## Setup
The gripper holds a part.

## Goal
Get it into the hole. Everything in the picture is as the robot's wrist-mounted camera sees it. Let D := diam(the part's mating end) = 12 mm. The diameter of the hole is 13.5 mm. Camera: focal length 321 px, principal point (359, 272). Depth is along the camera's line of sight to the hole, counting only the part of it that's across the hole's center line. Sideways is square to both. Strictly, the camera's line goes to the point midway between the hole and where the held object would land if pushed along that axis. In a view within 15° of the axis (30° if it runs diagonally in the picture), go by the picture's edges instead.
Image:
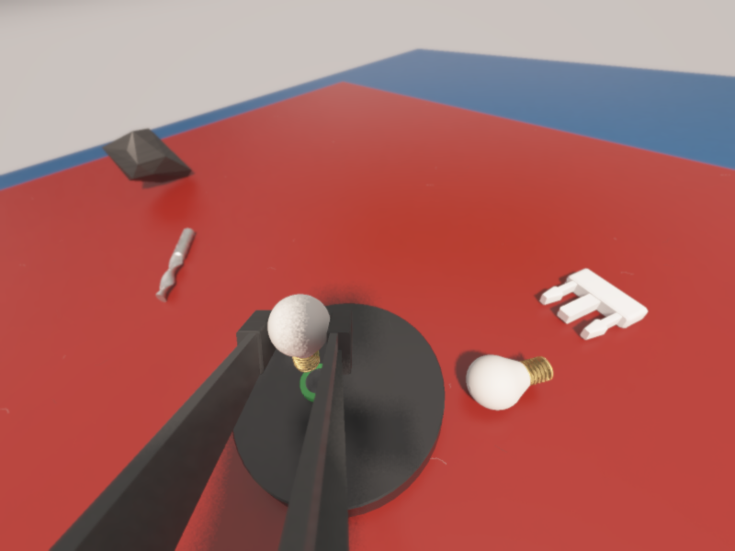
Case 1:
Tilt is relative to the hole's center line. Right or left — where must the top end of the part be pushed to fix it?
It must be pushed to the left.
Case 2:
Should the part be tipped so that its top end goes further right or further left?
left
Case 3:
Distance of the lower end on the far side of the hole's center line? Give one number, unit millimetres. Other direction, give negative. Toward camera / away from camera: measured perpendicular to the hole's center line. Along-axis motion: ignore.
0.8
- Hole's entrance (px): (318, 380)
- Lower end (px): (307, 361)
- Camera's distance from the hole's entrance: 17.0 cm
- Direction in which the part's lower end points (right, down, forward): [0.00, 0.73, 0.68]
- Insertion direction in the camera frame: [0.11, 0.72, 0.68]
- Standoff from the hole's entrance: 18.2 mm
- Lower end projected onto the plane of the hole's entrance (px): (315, 380)
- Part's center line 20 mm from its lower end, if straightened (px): (296, 335)
